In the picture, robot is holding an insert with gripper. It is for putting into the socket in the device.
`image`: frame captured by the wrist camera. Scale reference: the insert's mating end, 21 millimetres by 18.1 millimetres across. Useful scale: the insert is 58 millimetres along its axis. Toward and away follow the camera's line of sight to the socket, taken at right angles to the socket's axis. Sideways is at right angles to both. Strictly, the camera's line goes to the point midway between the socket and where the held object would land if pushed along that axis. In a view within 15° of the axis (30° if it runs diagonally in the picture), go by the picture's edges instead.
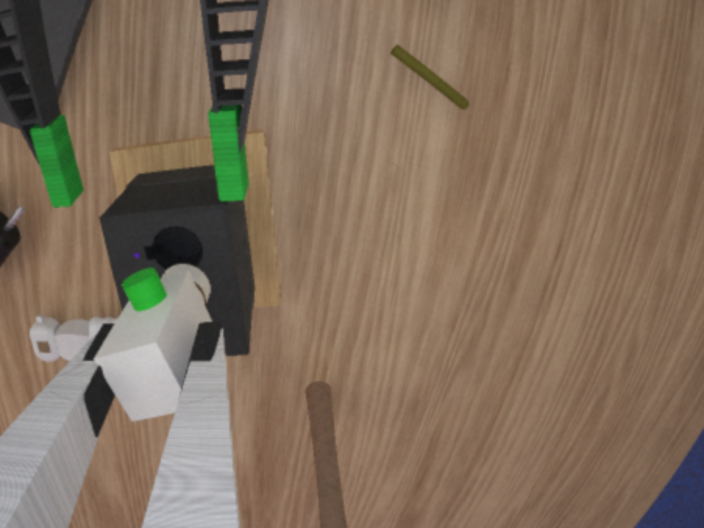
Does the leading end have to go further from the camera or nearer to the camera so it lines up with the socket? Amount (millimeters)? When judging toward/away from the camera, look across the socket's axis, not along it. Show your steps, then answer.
Leading end at [185, 286], socket at [176, 251]
Gap along the axis ≈ 10.3 mm
Pushed straight in, it lands at [189, 273]
Its miss has a component of 16.1 px further from the camera
Scale that way ≈ 2.39 px/mm
Offset = 16.1 / 2.39 = 6.7 mm
Answer: Nearer, 6.7 mm

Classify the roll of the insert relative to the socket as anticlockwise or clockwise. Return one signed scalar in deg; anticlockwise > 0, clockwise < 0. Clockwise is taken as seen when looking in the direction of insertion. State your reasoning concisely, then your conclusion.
Across its leading end, its midline runs from [176, 265] to [194, 305]
Matched to the socket, that would run from [181, 264] to [189, 306]
So it's rolled about 14° anticlockwise
Answer: +14

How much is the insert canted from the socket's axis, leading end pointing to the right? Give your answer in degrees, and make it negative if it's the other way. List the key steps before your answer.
Leading end at [185, 286]
50 mm back along its center line: [150, 367]
If it were straight, that would be at [158, 370]
The difference has a component of 9.0 px to the left
At about 3.62 px/mm, that's 9.0 / 3.62 = 2.5 mm
Its back end leans asin(2.5 / 50) = 3° that way, so its leading end points to the right
Answer: +3
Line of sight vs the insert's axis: 29°
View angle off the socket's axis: 26°
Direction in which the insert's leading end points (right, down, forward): [0.03, -0.42, 0.91]
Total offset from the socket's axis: 10.1 mm
